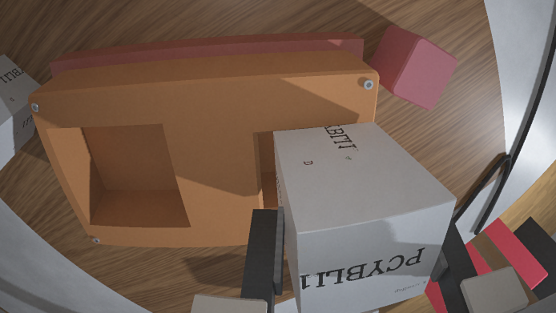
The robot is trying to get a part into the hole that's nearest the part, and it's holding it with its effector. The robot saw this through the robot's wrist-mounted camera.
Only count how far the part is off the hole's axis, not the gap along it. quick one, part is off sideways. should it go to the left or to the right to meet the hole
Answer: to the left

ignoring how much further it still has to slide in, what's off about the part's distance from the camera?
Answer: it's too close

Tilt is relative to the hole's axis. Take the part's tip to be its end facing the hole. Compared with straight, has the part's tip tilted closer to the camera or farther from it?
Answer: Farther from the camera.
